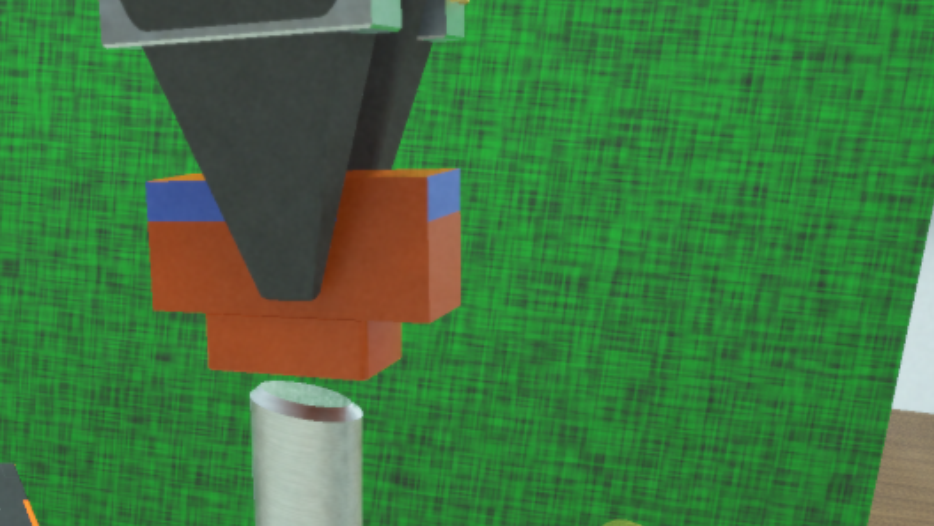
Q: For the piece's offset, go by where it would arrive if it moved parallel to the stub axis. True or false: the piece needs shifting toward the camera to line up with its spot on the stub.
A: False

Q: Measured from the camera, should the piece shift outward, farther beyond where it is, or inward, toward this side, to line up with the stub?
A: Outward

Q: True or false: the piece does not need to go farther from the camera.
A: False

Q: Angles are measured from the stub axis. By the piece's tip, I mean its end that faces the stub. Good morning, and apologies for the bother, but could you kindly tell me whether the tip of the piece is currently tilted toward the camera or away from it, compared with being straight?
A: Toward
